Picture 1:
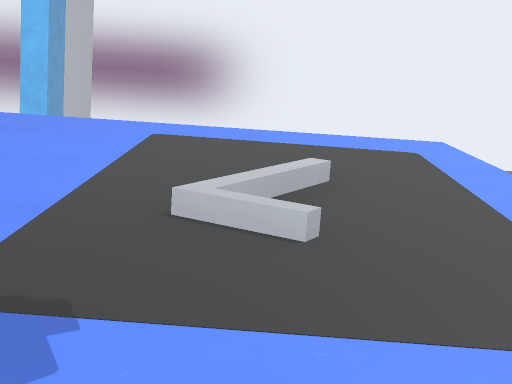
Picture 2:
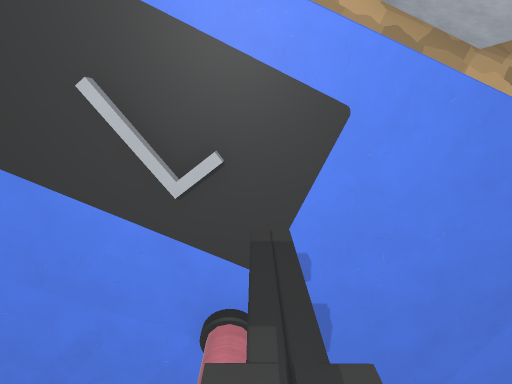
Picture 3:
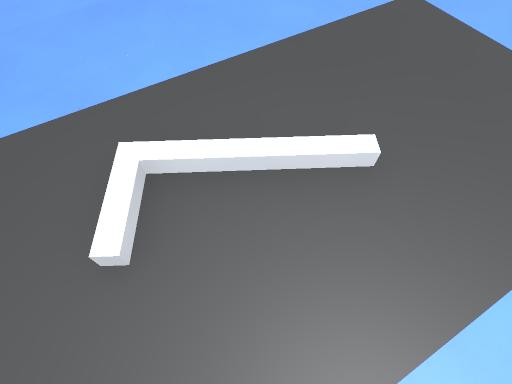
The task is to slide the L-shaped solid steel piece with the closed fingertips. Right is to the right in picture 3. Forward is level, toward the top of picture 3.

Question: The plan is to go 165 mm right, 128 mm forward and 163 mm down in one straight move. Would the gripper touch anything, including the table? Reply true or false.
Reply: false
